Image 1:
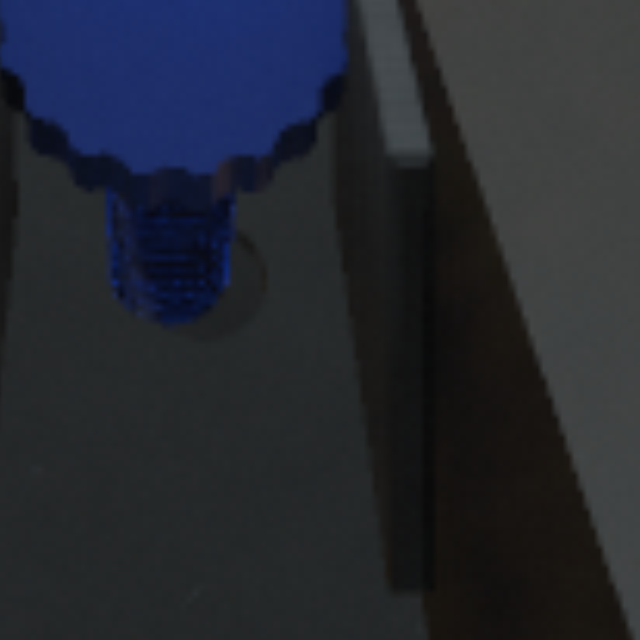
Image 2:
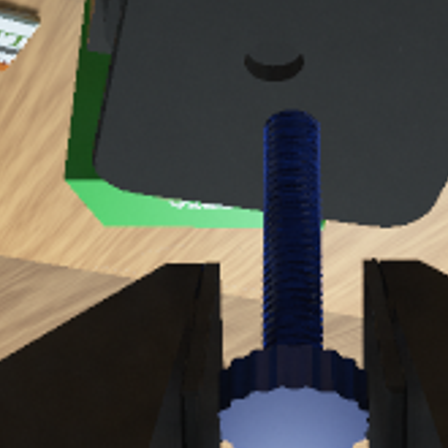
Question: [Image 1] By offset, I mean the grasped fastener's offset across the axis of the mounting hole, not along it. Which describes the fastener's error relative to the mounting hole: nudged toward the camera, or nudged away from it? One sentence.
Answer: It's nudged toward the camera.

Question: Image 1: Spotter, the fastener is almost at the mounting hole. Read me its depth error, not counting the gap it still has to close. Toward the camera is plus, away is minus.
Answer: +3.1 mm

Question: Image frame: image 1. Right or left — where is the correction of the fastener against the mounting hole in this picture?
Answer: Right

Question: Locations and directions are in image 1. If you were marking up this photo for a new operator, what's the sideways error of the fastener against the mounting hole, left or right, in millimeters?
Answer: Left, 1.8 mm

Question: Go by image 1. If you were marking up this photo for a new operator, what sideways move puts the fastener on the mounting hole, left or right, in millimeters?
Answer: Right, 1.8 mm
